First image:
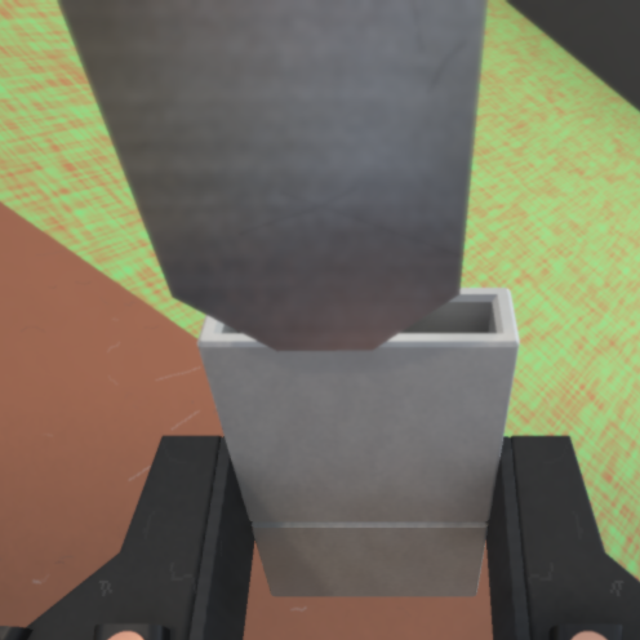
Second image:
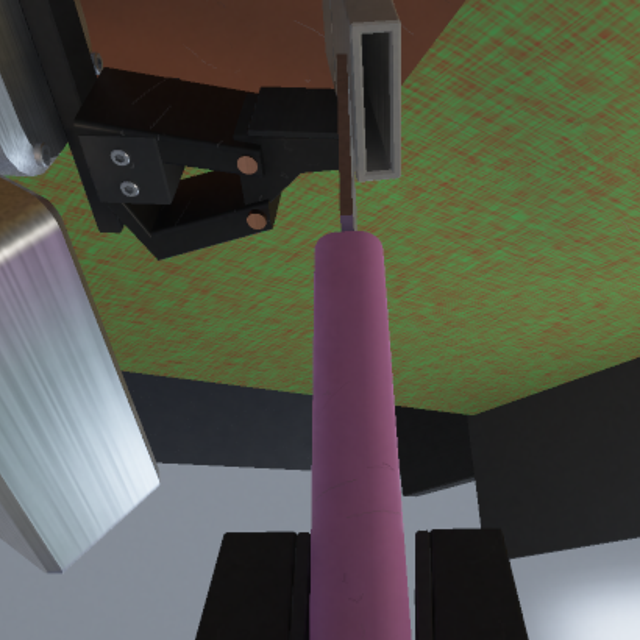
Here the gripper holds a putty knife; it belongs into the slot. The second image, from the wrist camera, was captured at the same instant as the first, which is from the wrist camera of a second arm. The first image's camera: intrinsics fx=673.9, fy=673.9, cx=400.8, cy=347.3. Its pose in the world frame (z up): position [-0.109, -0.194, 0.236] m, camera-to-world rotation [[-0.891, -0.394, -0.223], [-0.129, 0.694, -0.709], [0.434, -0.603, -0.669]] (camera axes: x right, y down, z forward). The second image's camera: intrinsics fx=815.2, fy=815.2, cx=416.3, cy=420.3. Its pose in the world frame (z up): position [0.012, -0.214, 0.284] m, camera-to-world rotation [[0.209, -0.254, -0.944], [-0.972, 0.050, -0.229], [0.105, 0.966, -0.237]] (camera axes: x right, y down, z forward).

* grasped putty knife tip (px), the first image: (325,347)
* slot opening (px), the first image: (359,313)
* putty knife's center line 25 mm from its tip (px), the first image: (291,108)
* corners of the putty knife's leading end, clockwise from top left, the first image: (278,344), (372,343), (372,350), (277,351)
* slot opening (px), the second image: (377,108)
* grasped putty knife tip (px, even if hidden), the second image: (345,98)
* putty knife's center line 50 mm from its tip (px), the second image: (351,276)
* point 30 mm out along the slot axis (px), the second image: (405,202)
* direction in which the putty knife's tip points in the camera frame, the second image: [-0.07, -0.77, 0.64]
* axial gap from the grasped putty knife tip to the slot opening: 0.1 cm
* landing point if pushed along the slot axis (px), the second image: (345,95)
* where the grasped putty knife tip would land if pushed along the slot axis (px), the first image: (326,354)
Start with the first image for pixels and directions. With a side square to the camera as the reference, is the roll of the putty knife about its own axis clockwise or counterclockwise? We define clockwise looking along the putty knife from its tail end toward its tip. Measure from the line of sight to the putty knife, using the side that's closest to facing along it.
clockwise
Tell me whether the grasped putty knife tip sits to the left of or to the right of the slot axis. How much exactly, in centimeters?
left, 0.4 cm
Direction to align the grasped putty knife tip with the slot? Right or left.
right
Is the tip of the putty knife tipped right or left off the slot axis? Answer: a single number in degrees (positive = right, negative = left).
0.9
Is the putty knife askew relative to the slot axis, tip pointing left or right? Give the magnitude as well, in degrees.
right, 0.9°
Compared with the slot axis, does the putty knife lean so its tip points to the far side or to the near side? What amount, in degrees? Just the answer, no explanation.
far side, 6.5°
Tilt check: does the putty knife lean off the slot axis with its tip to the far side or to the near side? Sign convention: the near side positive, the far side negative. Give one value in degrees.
-6.5
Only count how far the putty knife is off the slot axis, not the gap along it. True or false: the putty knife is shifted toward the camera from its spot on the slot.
True
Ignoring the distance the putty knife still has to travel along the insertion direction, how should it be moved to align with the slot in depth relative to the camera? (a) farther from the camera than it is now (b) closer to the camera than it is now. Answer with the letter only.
a
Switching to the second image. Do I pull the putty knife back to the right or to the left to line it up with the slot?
right
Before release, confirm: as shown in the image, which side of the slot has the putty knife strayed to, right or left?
Left
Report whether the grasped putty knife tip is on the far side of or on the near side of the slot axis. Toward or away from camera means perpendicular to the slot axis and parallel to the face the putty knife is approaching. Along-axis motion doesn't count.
near side
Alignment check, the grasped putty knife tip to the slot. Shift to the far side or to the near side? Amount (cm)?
far side, 0.4 cm
